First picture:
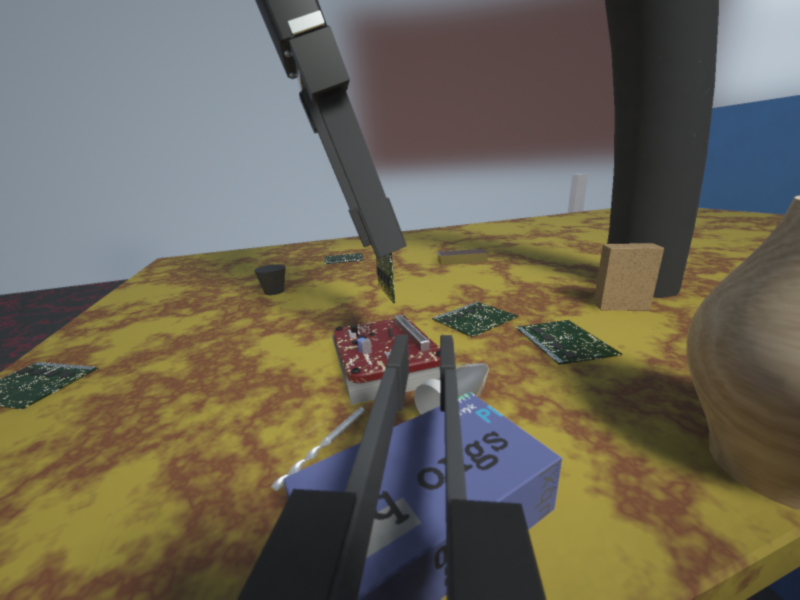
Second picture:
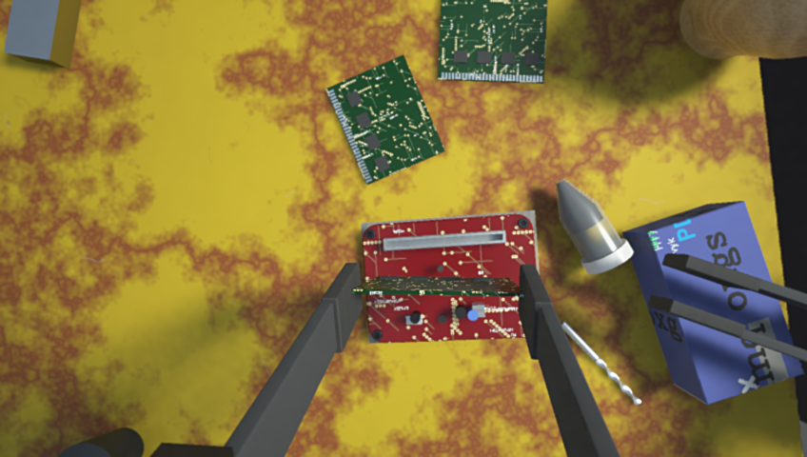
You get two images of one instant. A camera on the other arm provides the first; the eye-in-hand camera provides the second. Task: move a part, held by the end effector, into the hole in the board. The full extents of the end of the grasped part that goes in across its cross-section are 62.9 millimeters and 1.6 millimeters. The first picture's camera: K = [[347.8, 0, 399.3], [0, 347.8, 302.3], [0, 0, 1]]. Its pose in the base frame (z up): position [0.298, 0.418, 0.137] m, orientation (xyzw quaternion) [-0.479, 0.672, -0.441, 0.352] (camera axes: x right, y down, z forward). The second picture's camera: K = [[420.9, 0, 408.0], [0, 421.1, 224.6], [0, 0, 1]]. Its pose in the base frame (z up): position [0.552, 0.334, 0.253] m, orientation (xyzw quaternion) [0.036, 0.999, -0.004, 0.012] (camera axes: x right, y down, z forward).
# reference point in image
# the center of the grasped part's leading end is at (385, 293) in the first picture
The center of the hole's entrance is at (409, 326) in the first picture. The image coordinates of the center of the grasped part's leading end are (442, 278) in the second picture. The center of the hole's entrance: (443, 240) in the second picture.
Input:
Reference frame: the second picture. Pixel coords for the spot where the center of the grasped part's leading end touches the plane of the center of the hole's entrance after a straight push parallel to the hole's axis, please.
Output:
(444, 271)

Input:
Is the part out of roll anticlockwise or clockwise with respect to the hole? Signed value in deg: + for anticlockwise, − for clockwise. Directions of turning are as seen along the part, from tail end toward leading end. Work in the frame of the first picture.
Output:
-4.0

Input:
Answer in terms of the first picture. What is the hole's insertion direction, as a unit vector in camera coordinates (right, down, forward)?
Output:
[0.08, 0.96, 0.27]

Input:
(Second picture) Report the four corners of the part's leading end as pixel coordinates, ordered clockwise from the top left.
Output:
(380, 275), (506, 277), (506, 280), (380, 278)

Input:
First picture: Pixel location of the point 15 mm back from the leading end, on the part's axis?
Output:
(384, 274)

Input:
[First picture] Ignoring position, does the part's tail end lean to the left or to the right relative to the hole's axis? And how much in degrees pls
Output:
Right, 1.0 degrees

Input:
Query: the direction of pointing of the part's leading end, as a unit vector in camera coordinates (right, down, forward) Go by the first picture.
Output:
[0.06, 0.96, 0.26]

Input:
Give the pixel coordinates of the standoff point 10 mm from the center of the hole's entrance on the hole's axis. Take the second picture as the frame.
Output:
(442, 241)

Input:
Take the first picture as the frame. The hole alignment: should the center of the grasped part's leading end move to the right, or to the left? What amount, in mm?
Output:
Right, 16.6 mm

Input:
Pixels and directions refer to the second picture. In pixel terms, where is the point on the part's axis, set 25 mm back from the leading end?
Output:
(439, 284)

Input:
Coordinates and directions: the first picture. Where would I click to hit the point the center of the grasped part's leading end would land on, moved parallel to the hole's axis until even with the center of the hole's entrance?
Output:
(389, 330)

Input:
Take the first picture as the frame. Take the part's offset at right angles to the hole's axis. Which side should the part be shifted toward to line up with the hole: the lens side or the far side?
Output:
the far side

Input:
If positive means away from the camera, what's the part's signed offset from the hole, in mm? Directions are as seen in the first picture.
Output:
-3.8 mm

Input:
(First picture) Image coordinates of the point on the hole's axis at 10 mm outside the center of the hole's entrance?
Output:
(408, 314)

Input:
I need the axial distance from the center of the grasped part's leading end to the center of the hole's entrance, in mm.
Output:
30.1 mm
